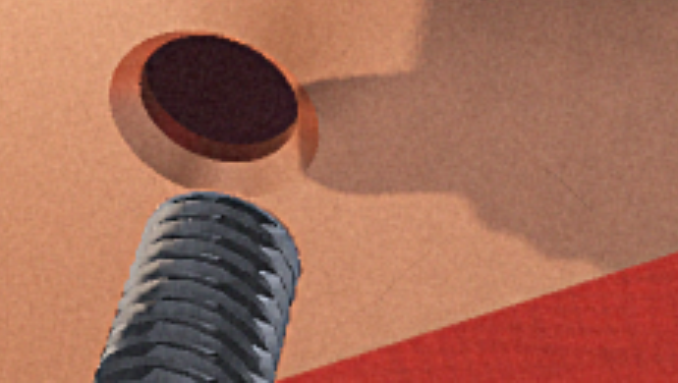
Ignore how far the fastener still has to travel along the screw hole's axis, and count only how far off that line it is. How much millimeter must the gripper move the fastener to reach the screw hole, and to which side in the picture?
3.7 mm to the left

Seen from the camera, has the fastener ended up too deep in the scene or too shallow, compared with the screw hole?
Too deep
